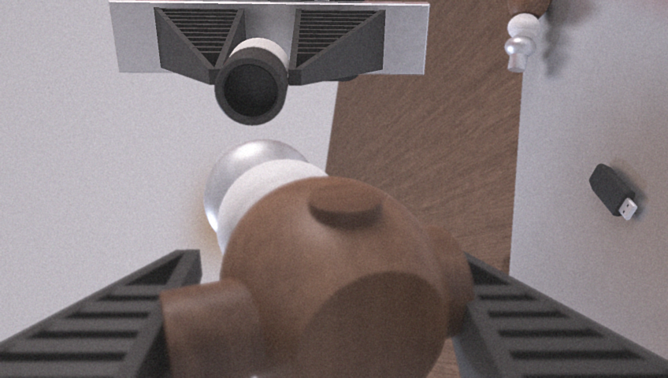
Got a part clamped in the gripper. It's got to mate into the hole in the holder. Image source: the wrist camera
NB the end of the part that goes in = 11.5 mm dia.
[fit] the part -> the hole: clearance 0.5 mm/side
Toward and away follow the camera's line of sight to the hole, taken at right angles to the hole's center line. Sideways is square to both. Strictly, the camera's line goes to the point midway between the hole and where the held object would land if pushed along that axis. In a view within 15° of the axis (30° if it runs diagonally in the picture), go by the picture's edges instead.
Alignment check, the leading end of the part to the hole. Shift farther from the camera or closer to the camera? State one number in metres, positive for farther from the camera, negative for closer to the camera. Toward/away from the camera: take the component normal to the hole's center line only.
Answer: -0.0072
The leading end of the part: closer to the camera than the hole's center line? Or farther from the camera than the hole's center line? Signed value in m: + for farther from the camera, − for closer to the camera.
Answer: 0.0072
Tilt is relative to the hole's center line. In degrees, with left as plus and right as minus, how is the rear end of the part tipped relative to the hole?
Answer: -17°
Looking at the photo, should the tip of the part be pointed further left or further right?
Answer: It should be pointed further right.
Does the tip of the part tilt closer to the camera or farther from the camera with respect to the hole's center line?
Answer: farther
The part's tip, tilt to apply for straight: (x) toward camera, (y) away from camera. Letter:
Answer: x
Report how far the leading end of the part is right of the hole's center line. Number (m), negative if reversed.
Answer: 0.0040
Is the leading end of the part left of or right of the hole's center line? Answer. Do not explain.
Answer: right
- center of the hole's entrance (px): x=250, y=92
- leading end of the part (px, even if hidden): x=242, y=169
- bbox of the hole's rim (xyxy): [223, 66, 276, 117]
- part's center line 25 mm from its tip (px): x=277, y=215
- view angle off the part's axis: 22°
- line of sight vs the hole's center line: 17°
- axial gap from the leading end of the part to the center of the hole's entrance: 0.0270 m
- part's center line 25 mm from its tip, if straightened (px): x=222, y=231
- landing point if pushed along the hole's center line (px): x=256, y=125
